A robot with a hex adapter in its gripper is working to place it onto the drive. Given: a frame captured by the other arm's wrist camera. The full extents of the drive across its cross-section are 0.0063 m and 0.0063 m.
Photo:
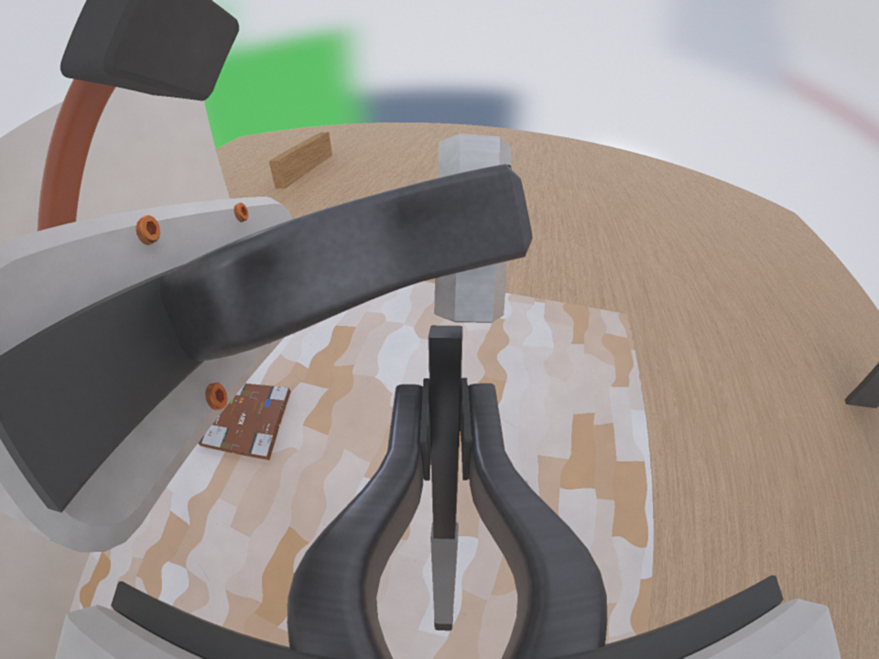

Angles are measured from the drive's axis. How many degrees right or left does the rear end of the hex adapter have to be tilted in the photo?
2° left.
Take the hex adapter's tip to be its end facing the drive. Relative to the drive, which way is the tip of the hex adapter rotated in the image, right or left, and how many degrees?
Left, 2 degrees
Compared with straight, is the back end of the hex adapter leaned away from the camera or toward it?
Away from the camera
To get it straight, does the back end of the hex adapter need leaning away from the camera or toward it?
Toward the camera
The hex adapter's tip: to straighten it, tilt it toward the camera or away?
Away, by 7°.
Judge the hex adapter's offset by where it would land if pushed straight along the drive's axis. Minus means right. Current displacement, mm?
-4.4 mm
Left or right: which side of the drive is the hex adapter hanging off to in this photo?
right
